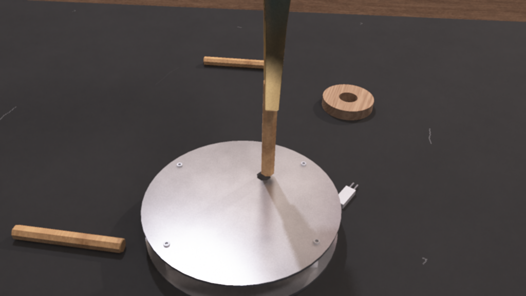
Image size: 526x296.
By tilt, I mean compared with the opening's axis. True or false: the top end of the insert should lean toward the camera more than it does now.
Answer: False
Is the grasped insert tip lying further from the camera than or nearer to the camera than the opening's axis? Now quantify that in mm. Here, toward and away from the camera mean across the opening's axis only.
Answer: 0.7 mm nearer
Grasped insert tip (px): [267, 172]
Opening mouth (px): [263, 175]
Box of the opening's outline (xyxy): [256, 171, 270, 180]
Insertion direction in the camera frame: [-0.02, 0.79, 0.62]
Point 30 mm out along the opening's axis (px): [264, 142]
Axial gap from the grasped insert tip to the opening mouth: 4.0 mm
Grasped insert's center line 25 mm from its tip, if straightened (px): [268, 144]
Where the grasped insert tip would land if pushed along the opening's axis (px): [267, 176]
